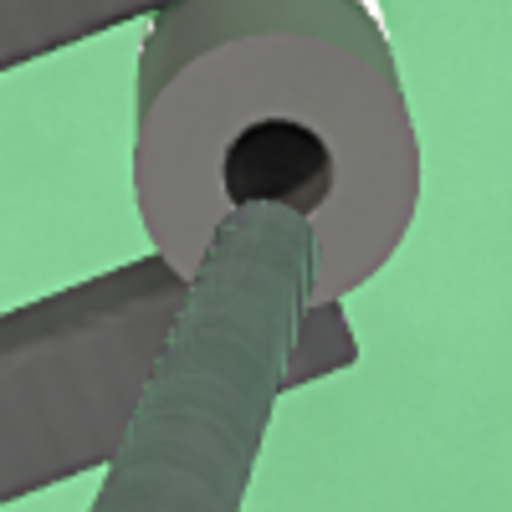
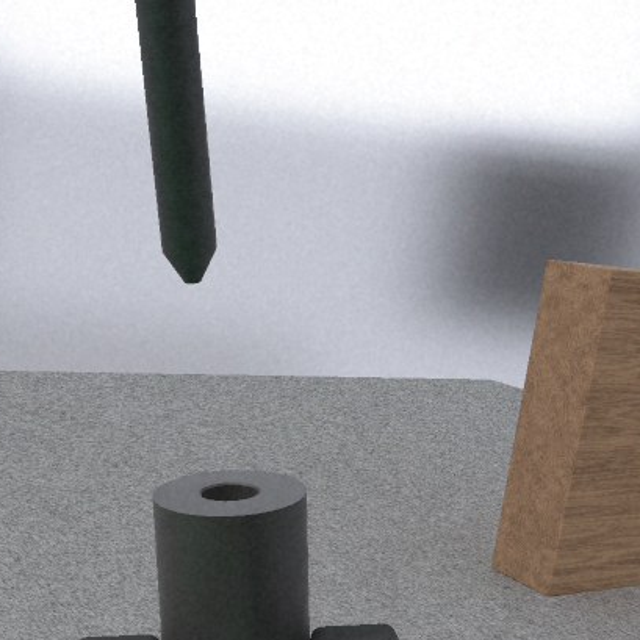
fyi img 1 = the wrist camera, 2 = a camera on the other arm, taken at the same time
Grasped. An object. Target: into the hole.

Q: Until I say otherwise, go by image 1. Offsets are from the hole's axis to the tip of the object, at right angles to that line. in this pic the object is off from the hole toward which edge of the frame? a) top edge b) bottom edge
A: a
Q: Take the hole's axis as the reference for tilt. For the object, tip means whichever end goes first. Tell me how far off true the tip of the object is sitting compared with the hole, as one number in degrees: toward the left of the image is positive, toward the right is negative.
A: -8°
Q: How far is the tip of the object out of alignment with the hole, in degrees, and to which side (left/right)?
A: 8 degrees, right
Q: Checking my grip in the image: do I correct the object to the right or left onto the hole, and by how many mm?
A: Right, 0.9 mm
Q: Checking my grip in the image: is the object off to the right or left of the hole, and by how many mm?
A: Left, 0.9 mm
